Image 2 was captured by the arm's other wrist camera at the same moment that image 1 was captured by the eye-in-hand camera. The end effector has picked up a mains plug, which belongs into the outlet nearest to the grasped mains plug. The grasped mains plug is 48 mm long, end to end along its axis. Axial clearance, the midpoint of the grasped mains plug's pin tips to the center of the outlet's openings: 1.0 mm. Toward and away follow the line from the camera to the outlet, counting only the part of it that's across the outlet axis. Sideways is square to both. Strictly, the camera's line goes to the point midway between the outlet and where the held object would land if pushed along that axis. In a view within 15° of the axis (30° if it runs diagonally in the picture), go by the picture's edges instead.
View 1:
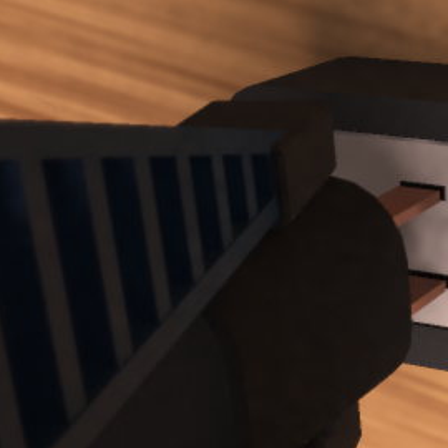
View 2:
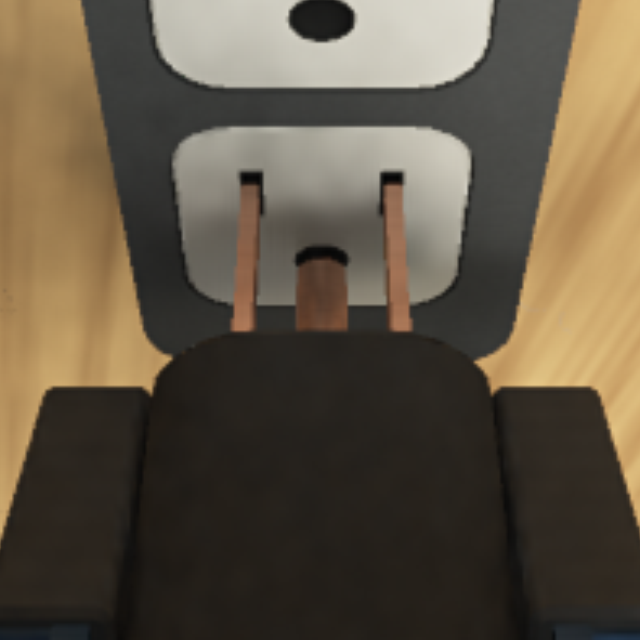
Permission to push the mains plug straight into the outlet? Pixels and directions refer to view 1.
Yes. It's lined up and straight, so push it straight in.
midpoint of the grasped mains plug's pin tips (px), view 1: (390, 233)
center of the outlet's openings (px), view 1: (392, 231)
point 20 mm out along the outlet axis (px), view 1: (304, 283)
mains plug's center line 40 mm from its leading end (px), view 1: (184, 355)
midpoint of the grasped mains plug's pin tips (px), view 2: (321, 233)
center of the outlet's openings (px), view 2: (321, 225)
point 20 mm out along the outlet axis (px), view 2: (321, 442)
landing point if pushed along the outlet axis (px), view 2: (321, 224)
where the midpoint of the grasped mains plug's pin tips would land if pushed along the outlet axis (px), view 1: (394, 231)
